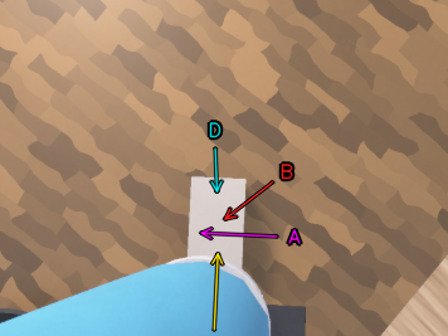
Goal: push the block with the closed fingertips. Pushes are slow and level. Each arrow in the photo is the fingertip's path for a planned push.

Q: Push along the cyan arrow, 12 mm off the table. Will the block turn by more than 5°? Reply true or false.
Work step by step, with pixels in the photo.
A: The push goes from (215, 148) to (216, 191).
In the photo, it goes mostly down.
The center of mass is at (217, 225).
The push's line passes through the center of mass.
Pushing down, through the center of mass, slides it with almost no turn.
Answer: false
